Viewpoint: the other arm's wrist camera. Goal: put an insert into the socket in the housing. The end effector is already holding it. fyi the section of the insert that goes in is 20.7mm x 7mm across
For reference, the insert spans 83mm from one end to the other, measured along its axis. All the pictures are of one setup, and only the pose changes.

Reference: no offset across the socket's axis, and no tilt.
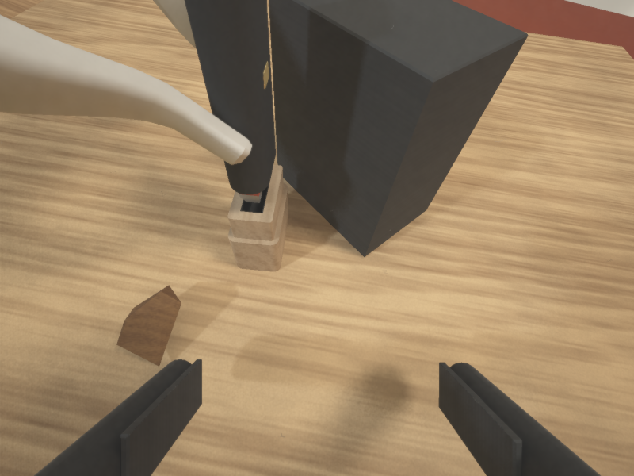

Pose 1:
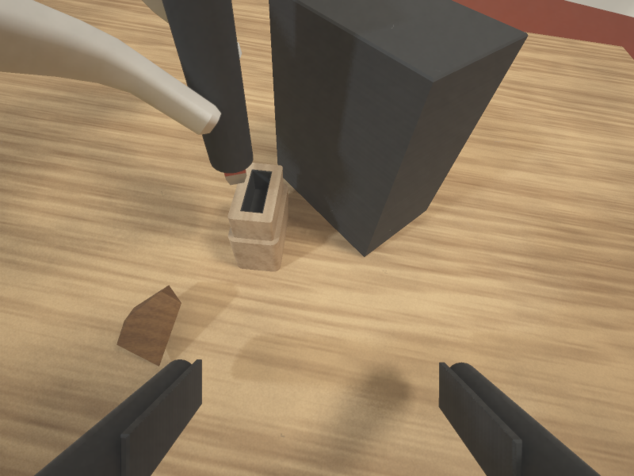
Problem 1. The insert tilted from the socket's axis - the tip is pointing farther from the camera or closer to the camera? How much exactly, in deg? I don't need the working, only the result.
0 degrees
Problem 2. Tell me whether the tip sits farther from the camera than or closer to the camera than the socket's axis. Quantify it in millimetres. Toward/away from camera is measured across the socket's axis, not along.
2.9 mm farther
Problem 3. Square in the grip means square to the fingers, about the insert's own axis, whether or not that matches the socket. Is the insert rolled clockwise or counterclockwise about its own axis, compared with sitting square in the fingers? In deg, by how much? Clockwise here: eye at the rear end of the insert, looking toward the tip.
21 degrees counterclockwise
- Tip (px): [233, 169]

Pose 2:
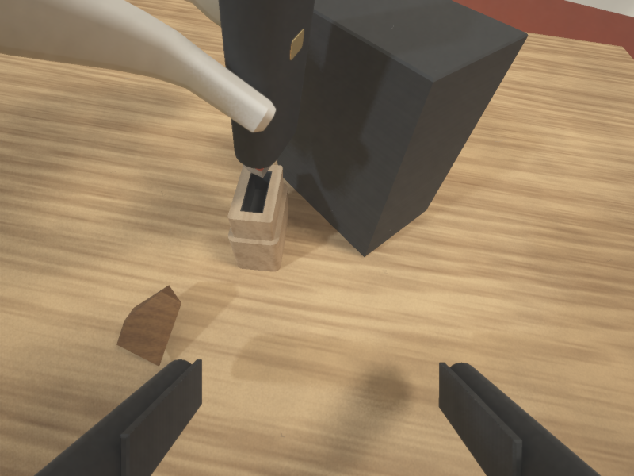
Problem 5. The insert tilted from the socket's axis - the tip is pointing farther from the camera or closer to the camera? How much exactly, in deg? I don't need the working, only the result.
8 degrees farther
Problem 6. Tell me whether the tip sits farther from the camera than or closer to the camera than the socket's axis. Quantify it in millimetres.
1.7 mm farther
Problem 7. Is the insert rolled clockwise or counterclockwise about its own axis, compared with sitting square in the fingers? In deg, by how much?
17 degrees clockwise
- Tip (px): [266, 160]

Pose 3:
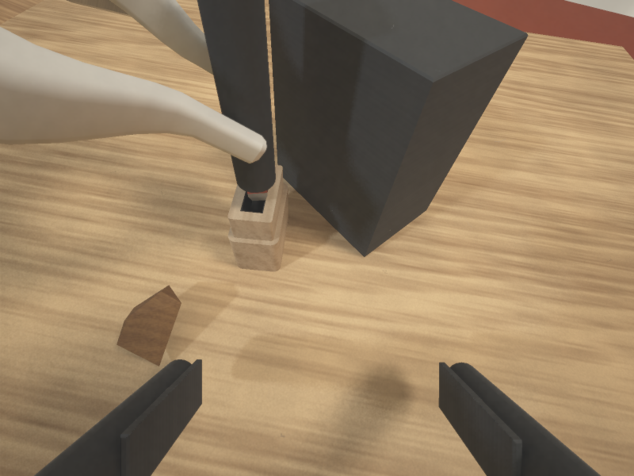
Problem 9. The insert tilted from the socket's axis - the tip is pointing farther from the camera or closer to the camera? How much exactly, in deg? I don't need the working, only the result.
0 degrees
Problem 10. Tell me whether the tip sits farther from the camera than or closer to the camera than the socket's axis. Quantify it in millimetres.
1.8 mm farther
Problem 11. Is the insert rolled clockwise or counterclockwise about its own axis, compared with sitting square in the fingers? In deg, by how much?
0 degrees
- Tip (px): [258, 186]

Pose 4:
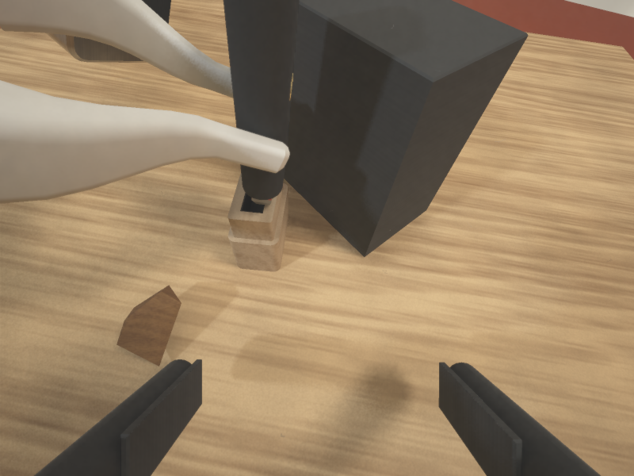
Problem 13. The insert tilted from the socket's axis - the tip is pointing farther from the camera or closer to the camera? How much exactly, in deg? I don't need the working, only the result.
4 degrees farther
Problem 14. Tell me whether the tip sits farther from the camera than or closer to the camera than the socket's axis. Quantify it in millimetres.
0.7 mm closer
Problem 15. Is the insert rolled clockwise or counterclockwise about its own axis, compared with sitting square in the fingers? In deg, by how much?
15 degrees clockwise
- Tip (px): [265, 189]

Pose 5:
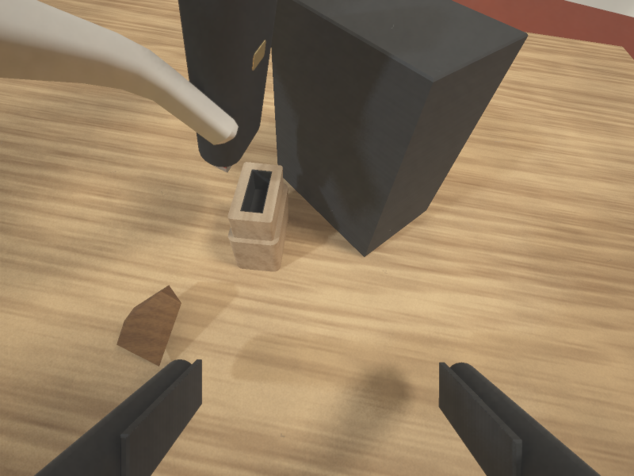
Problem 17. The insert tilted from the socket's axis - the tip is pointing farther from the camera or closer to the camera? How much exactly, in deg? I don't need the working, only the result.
14 degrees farther
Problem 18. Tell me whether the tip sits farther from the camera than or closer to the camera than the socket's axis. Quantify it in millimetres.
8.2 mm farther
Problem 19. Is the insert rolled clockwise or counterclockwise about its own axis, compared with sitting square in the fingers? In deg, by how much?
14 degrees clockwise
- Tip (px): [230, 155]

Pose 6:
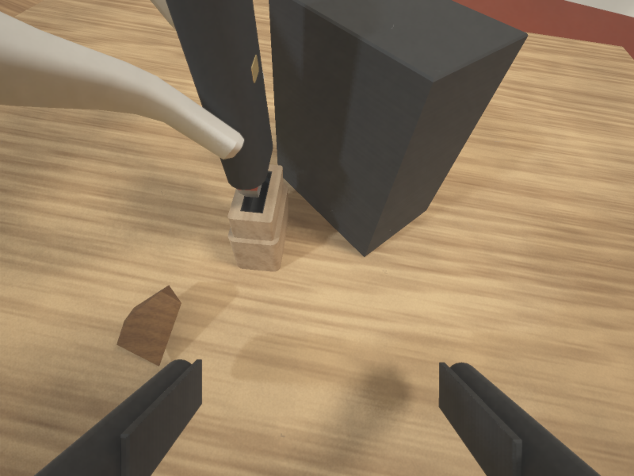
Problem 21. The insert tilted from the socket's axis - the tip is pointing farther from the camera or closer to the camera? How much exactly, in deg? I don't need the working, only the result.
1 degree farther
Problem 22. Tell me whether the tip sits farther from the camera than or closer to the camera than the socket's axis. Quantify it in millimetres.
2.2 mm farther
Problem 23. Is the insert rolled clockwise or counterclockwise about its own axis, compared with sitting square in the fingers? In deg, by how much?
0 degrees
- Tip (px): [255, 182]

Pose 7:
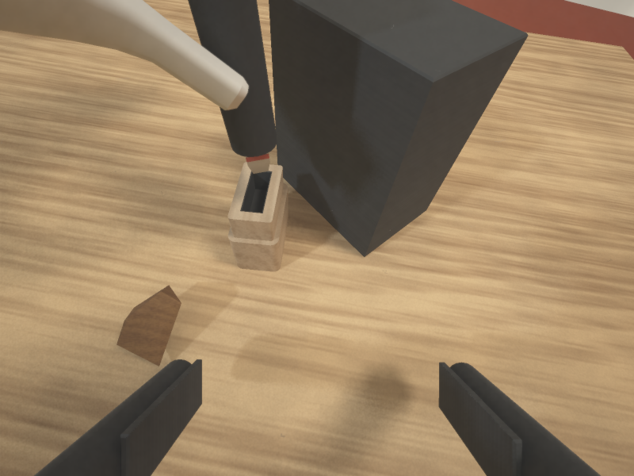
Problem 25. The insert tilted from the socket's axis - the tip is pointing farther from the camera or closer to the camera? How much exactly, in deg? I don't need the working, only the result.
4 degrees closer
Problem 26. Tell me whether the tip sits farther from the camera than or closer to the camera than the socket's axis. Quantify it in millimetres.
1.6 mm closer
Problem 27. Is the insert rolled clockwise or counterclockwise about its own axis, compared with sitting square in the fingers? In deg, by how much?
13 degrees counterclockwise
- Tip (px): [257, 158]
